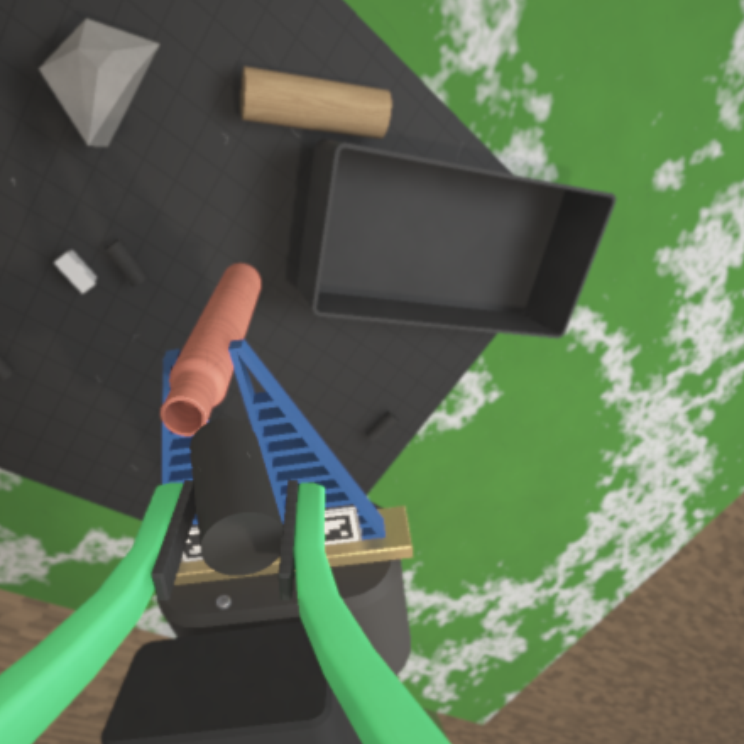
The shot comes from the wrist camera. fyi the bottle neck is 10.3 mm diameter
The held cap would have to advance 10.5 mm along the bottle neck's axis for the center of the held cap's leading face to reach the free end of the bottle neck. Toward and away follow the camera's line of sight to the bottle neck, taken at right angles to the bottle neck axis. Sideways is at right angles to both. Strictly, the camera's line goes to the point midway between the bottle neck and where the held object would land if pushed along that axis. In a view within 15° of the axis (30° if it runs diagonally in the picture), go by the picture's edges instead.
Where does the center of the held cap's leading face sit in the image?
(224, 446)

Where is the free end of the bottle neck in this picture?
(183, 417)

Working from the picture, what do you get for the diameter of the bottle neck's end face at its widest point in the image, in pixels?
47

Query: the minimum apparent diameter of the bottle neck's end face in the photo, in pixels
38

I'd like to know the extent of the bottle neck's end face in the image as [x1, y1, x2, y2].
[160, 397, 206, 436]

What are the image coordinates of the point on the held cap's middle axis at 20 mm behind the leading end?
(236, 506)

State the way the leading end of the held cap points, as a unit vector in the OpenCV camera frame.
[-0.26, -0.57, 0.78]

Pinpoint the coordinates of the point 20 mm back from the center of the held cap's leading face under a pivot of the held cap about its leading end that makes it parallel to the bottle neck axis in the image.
(207, 507)

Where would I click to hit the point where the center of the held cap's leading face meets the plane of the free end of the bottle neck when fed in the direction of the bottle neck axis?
(231, 421)
